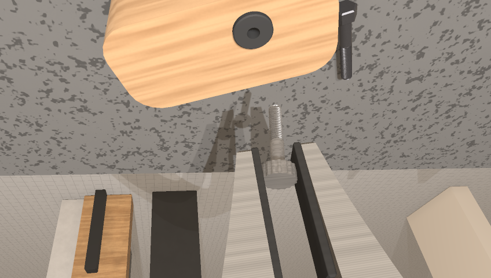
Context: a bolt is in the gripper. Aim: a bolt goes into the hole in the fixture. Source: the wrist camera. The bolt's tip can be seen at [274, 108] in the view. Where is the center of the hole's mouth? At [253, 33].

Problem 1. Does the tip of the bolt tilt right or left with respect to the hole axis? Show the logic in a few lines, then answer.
Tip at [274, 108]
20 mm back along its center line: [278, 164]
If it were straight, that would be at [288, 163]
The difference has a component of 10.4 px left
At about 3.69 px/mm, that's 10.4 / 3.69 = 2.8 mm
Its rear end leans asin(2.8 / 20) = 8° that way, so its tip points right
So: Right
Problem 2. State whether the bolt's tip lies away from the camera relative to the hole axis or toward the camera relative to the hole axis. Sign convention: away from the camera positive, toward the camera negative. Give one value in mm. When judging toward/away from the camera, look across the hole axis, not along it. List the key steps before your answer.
Tip at [274, 108], hole at [253, 33]
Gap along the axis ≈ 22.9 mm
Pushed straight in, it lands at [262, 59]
Its miss has a component of 27.1 px away from the camera
Scale that way ≈ 2.38 px/mm
Offset = 27.1 / 2.38 = 11.4 mm
So: 11.4
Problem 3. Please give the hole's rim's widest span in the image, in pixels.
13 px
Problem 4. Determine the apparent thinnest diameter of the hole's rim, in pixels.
11 px
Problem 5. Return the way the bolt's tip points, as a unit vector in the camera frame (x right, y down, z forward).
[0.01, -0.82, 0.58]
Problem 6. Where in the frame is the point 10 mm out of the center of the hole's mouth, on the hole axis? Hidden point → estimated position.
[258, 53]
